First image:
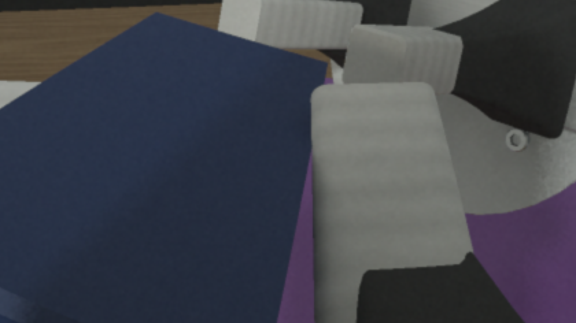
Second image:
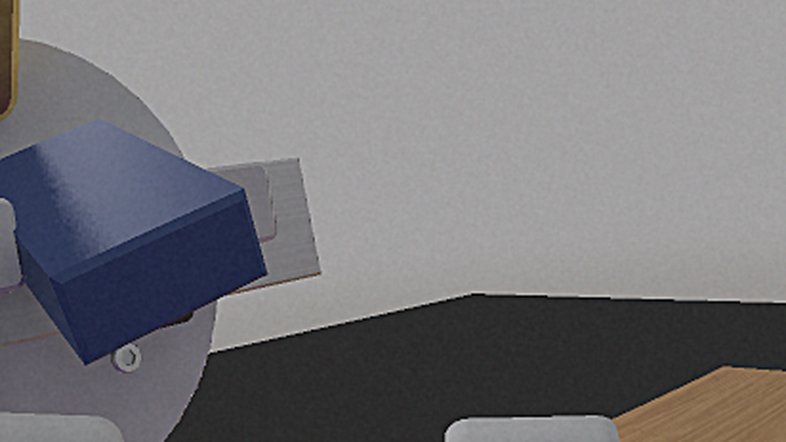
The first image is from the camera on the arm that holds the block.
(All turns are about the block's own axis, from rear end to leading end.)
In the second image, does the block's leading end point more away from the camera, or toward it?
toward
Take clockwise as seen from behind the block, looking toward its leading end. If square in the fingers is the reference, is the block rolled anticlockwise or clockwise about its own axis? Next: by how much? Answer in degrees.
clockwise, 16 deg
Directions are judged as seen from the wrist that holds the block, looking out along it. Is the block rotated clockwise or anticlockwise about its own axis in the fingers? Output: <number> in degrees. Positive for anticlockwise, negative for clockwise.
-16
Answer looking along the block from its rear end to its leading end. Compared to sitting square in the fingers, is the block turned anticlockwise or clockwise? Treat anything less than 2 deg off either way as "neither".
clockwise
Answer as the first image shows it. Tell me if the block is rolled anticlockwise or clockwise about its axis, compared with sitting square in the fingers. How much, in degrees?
clockwise, 16 deg
